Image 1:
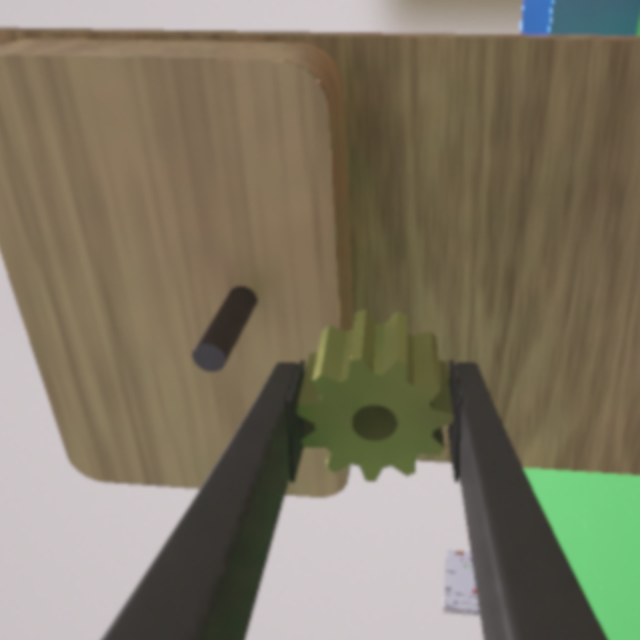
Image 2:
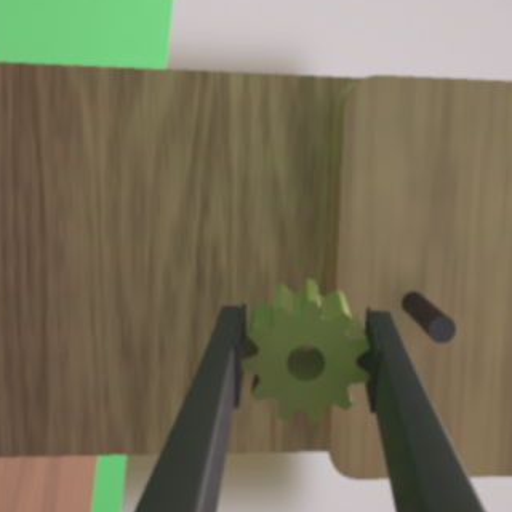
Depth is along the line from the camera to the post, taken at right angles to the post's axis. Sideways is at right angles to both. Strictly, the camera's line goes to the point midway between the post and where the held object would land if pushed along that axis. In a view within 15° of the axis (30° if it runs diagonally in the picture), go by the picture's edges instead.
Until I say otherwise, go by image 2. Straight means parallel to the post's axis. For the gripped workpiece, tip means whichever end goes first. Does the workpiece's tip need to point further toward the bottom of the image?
Yes
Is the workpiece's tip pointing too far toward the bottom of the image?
No
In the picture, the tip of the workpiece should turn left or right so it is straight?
left
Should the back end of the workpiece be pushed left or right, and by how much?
Right, 5°
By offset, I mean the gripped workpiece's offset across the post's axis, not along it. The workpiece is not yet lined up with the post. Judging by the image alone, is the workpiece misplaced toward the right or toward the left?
Toward the left
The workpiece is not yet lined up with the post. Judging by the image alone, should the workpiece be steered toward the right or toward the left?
Toward the right
